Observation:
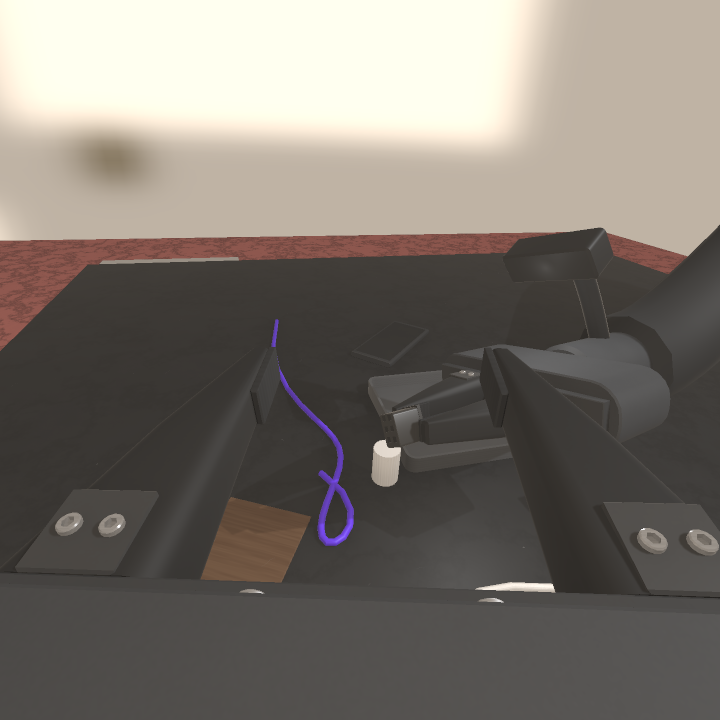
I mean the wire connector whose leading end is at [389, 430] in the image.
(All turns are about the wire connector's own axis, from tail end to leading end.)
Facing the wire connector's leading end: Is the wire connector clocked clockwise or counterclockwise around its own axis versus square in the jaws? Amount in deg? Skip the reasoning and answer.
20.0 degrees counterclockwise
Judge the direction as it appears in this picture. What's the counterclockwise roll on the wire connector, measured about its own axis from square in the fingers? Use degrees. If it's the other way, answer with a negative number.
20.0
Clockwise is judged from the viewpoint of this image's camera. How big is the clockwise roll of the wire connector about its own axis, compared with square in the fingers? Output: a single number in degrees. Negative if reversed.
-20.0
